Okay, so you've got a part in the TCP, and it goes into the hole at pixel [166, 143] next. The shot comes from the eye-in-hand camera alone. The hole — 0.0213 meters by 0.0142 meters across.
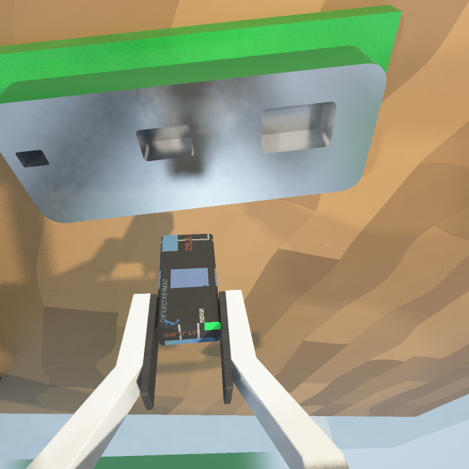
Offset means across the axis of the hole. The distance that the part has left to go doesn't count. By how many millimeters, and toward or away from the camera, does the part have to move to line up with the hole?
31.0 mm toward the camera.

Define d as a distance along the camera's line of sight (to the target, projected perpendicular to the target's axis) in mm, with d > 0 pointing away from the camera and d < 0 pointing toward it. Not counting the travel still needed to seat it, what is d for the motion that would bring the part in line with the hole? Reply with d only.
-31.0

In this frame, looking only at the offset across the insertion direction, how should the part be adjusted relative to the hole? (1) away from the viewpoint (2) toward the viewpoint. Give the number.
2

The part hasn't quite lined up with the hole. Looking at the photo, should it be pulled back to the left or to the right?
It should be pulled back to the left.

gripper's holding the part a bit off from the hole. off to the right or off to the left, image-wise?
to the right

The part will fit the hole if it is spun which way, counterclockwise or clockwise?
counterclockwise

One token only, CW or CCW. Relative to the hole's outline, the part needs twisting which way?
CCW

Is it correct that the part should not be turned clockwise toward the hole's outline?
Yes
